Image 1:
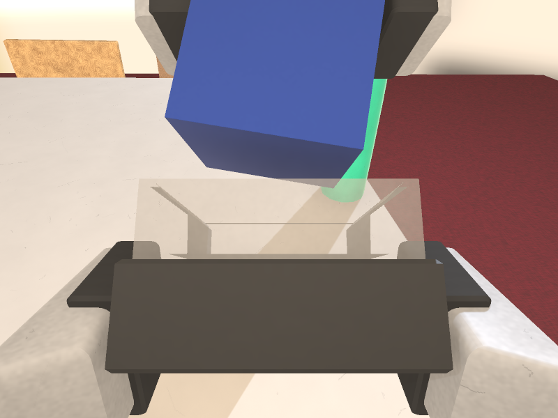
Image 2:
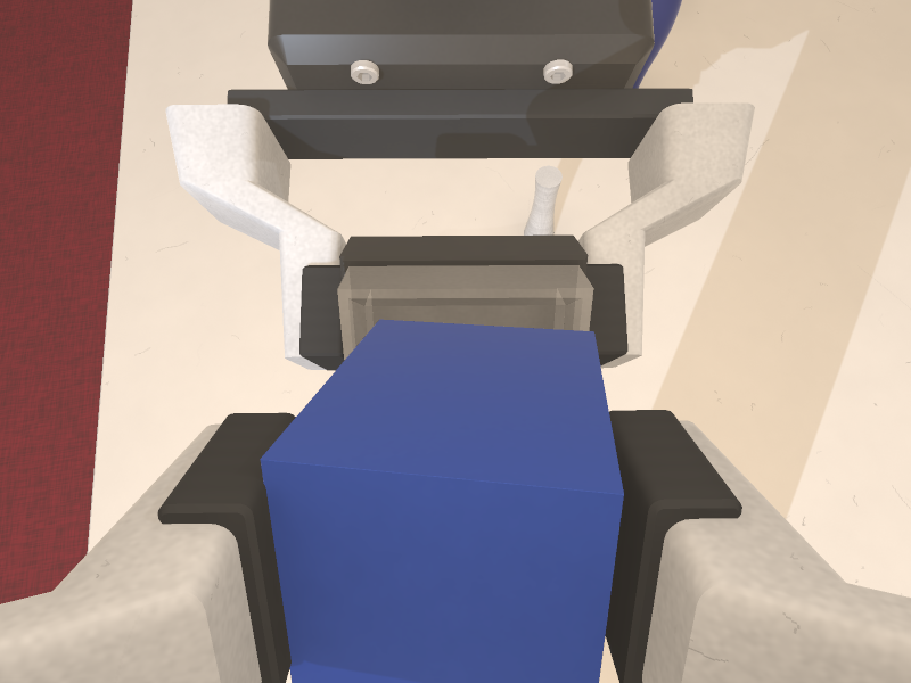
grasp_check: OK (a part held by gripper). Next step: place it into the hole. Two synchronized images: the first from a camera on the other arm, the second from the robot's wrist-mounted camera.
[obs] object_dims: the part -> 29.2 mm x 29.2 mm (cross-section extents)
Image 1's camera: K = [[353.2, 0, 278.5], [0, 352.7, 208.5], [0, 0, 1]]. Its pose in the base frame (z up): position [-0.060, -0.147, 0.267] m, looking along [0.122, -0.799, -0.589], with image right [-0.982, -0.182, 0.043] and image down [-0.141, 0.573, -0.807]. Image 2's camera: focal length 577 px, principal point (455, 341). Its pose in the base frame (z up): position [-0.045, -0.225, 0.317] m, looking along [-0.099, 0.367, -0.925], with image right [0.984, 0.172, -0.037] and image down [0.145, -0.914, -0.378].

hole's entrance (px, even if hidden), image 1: (278, 207)
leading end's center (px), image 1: (267, 160)
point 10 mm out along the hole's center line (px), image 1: (278, 156)
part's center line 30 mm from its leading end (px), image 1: (293, 14)
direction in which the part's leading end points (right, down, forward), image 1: [-0.17, 0.98, -0.13]
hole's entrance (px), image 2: (465, 398)
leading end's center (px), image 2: (481, 420)
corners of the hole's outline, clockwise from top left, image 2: (362, 311), (568, 310), (553, 474), (375, 475)
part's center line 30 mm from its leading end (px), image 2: (446, 570)
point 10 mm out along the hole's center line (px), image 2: (467, 435)
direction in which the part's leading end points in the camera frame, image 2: [0.16, -0.36, 0.92]
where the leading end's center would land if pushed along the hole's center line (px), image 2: (479, 389)
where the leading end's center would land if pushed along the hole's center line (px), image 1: (266, 205)
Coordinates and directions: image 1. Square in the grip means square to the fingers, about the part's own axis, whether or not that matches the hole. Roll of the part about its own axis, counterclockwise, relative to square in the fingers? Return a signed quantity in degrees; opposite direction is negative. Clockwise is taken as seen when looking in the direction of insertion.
0
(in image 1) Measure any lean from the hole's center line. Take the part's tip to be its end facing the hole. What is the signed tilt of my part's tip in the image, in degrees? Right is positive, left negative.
-10°
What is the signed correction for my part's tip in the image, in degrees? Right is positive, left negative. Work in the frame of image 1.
10°
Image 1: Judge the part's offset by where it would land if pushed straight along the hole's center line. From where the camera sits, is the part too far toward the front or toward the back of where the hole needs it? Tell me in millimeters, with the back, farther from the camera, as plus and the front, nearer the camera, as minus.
-1.6 mm
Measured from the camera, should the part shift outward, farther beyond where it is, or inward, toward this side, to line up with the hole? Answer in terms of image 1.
Outward
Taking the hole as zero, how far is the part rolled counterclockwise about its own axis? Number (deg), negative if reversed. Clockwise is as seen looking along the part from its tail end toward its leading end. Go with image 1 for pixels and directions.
0
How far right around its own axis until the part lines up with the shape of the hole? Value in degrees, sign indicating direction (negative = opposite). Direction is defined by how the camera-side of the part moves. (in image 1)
0
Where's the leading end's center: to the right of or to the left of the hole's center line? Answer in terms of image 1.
left
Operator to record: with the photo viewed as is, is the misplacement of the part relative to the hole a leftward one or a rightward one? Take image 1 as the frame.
Leftward
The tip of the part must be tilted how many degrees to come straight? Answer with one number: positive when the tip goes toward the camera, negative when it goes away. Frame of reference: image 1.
+4°
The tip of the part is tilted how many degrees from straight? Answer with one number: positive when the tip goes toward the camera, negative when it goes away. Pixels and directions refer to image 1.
-4°
